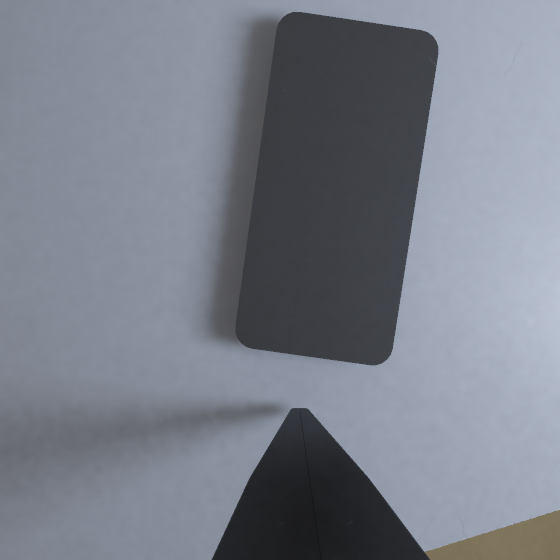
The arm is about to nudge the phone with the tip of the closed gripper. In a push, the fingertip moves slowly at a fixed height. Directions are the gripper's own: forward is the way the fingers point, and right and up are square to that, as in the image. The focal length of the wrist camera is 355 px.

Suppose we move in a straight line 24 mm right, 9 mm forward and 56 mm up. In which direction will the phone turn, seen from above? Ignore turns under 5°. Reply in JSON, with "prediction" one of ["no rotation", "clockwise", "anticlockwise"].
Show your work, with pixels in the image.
The push goes from (299, 411) to (353, 288).
In the image, it goes mostly up.
The center of mass is at (334, 193).
The push's line passes right of the center of mass.
Pushing up, right of the center of mass, turns it counterclockwise.
Answer: {"prediction": "anticlockwise"}
